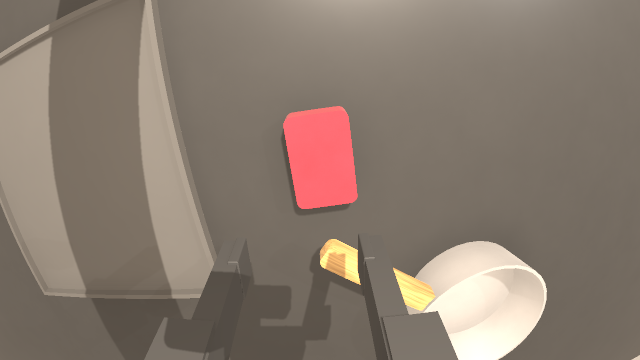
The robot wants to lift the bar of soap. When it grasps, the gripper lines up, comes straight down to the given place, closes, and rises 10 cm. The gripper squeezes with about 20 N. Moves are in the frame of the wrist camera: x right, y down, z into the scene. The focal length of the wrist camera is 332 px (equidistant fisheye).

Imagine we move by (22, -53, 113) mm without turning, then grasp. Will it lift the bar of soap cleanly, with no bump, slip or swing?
No

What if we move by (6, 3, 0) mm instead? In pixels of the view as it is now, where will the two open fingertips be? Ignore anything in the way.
(259, 261) and (367, 256)

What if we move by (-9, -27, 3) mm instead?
(234, 206) and (341, 202)

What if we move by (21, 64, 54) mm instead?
(295, 321) and (374, 317)

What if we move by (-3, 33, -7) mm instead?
(243, 313) and (352, 311)
